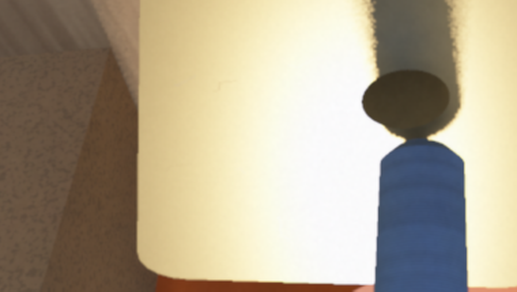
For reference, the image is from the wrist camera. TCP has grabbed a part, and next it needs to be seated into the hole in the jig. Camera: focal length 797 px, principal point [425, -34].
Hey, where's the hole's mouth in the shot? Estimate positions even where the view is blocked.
[405, 100]
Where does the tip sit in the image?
[422, 151]
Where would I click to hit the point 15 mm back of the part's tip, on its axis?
[421, 269]
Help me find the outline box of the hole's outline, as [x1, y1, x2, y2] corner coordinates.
[360, 69, 449, 128]
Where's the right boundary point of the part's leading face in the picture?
[450, 151]
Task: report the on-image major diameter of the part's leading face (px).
56 px
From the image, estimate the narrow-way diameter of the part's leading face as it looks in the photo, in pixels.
25 px
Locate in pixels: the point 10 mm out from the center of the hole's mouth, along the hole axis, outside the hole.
[412, 166]
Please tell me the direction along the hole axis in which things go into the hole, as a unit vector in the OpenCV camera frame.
[-0.10, -0.64, 0.76]
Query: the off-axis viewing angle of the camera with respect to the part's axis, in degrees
64°
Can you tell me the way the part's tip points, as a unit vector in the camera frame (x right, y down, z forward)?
[0.01, -0.78, 0.63]
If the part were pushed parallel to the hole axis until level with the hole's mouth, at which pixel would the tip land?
[420, 135]
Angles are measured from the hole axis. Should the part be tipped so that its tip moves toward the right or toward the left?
Its tip should move toward the left.
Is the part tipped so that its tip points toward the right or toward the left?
Its tip points toward the right.
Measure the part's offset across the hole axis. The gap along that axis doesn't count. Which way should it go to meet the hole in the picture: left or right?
Left
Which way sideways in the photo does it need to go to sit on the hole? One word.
left
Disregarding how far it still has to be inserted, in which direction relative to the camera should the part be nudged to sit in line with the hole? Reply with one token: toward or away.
toward
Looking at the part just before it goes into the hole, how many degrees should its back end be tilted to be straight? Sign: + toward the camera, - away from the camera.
+11°
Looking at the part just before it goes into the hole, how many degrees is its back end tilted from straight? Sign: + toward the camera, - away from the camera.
-11°
